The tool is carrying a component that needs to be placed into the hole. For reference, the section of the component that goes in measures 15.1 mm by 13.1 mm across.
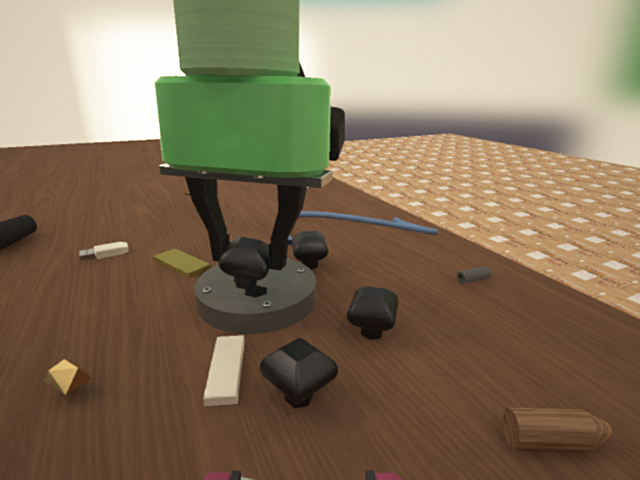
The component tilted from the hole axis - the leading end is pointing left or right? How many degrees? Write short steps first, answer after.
Leading end at (244, 283)
30 mm back along its center line: (249, 243)
If it were straight, that would be at (241, 241)
The difference has a component of 7.8 px right
At about 1.64 px/mm, that's 7.8 / 1.64 = 4.8 mm
Its upper end leans asin(4.8 / 30) = 9° that way, so its leading end points left
=> left, 9 deg
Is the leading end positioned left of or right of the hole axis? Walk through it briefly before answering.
Leading end at (244, 283), hole at (256, 291)
Gap along the axis ≈ 12.3 mm
Pushed straight in, it lands at (246, 300)
Its miss has a component of 10.4 px left
Scale that way ≈ 1.5 px/mm
Offset = 10.4 / 1.5 = 6.9 mm
=> left
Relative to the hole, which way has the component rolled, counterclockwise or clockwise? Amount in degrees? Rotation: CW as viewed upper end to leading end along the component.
counterclockwise, 18 deg
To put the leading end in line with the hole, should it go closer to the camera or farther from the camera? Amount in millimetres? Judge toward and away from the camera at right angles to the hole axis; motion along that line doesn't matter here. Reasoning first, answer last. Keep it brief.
Leading end at (244, 283), hole at (256, 291)
Gap along the axis ≈ 12.3 mm
Pushed straight in, it lands at (246, 300)
Its miss has a component of 8.0 px closer to the camera
Scale that way ≈ 0.75 px/mm
Offset = 8.0 / 0.75 = 10.7 mm
=> farther, 10.7 mm
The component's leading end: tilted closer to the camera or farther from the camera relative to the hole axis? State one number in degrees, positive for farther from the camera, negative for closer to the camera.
5
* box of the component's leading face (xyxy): [234, 278, 255, 289]
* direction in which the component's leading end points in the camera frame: [-0.18, 0.89, 0.43]
